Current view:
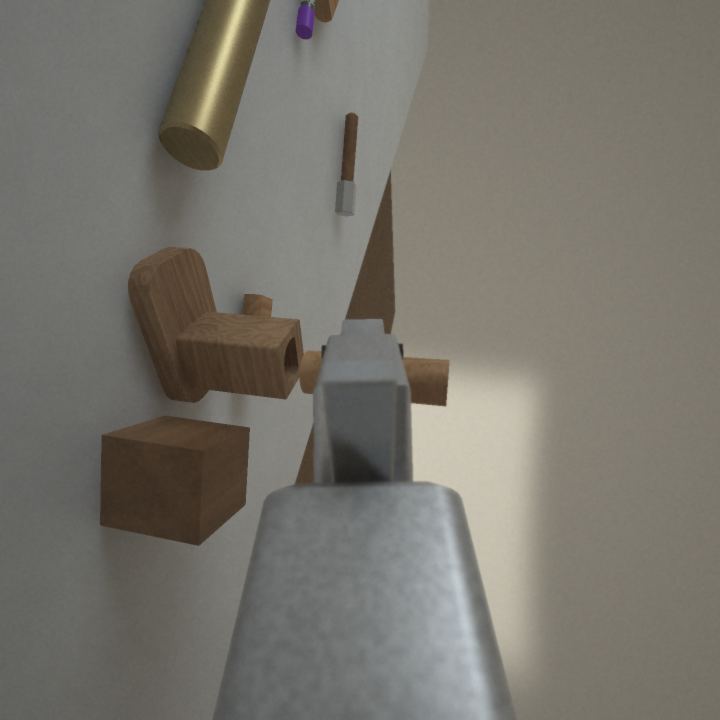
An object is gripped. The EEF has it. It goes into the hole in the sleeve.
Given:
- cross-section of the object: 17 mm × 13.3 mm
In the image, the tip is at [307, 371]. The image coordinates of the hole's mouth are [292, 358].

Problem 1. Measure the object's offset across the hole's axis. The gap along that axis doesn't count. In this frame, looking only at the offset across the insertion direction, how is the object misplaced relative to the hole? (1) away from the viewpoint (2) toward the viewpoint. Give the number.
2
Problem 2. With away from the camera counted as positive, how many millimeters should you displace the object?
6.3 mm
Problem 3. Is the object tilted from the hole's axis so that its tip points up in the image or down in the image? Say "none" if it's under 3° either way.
none
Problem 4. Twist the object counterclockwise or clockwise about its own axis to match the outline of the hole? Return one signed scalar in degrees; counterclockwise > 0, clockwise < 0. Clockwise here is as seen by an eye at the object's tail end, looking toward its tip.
0
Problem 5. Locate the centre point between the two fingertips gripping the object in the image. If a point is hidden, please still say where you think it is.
[363, 364]
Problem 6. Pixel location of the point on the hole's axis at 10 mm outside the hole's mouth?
[315, 361]
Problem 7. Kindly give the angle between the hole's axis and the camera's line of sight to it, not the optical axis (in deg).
69°
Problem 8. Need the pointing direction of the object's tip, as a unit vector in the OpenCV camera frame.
[-0.97, -0.07, 0.21]
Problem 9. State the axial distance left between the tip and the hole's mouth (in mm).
9.0 mm
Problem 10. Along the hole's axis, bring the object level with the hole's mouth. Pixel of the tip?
[285, 369]
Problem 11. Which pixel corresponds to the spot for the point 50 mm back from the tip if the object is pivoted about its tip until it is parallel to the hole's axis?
[436, 386]
